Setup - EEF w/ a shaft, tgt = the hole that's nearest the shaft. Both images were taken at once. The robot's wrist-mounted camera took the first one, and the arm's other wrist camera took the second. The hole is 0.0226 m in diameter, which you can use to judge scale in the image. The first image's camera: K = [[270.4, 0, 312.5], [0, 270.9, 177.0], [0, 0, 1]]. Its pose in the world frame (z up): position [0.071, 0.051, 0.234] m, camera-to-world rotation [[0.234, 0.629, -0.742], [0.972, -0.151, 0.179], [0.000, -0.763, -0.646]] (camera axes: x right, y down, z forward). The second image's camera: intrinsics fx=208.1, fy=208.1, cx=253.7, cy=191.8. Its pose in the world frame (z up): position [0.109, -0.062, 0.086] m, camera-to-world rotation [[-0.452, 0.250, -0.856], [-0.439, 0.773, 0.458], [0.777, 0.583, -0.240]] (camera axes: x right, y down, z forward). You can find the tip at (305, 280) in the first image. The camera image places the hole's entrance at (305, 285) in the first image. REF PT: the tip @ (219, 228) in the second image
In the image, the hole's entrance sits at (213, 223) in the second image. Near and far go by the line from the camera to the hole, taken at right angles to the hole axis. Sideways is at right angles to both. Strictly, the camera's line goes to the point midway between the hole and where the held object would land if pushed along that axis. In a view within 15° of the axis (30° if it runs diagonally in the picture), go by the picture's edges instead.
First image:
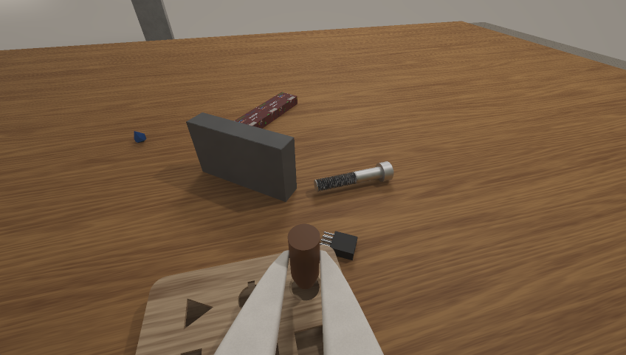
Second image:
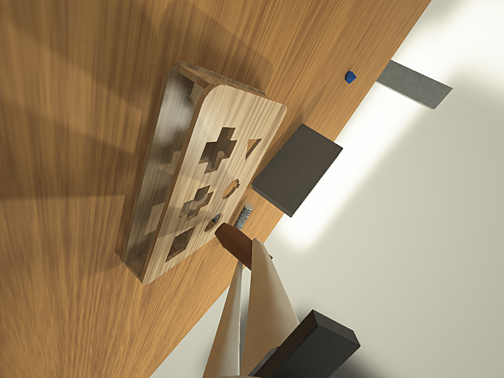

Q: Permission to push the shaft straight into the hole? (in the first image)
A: Yes. It's lined up and straight, so guide it straight in.
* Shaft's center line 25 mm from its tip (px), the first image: (304, 262)
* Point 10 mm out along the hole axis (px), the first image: (305, 279)
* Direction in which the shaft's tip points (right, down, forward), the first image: [0.00, 0.77, 0.64]
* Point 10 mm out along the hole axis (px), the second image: (221, 230)
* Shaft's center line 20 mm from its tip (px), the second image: (235, 241)
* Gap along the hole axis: 7.7 mm
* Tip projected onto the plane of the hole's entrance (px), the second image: (214, 223)
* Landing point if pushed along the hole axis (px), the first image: (305, 285)
